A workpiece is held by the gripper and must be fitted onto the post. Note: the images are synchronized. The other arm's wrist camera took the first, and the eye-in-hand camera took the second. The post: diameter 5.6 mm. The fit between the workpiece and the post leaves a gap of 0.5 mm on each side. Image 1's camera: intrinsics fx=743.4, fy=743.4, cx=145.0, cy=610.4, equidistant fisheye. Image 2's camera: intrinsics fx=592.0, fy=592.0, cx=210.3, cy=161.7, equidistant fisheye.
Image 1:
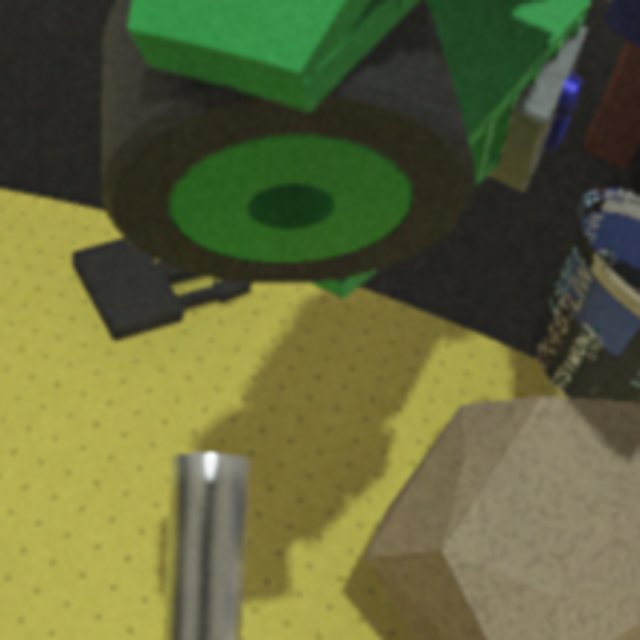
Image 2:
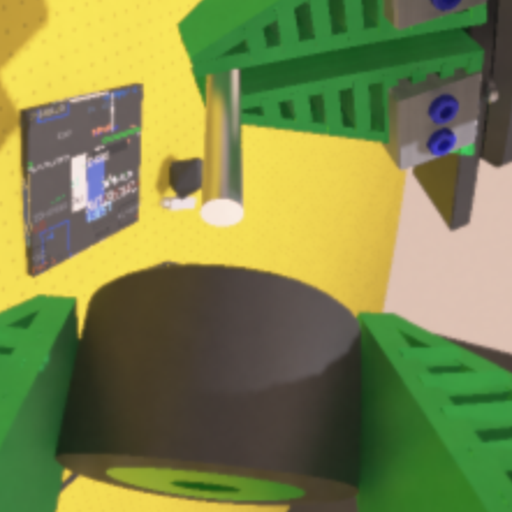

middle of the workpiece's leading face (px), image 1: (291, 207)
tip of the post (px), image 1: (210, 459)
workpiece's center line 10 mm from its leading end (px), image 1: (279, 108)
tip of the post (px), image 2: (222, 212)
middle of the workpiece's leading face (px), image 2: (223, 326)
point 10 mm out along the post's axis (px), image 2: (221, 278)
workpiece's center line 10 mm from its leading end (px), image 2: (212, 419)
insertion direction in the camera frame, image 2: [0.02, -0.72, 0.69]
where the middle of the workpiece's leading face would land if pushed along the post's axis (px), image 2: (225, 184)
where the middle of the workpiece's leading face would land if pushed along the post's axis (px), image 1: (288, 460)
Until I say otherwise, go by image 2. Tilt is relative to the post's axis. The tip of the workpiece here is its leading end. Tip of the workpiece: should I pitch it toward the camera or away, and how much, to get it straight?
Away, 5°
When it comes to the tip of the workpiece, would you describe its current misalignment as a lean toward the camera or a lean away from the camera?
Toward
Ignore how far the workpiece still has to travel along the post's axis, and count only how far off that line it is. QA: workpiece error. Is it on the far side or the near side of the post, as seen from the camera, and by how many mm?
Near side, 5.5 mm
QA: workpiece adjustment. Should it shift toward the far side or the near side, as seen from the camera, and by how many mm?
Far side, 5.5 mm
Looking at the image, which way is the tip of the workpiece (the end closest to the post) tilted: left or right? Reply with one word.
right
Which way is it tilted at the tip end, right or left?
right
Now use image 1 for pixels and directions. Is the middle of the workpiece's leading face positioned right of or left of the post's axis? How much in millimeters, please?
5.4 mm right
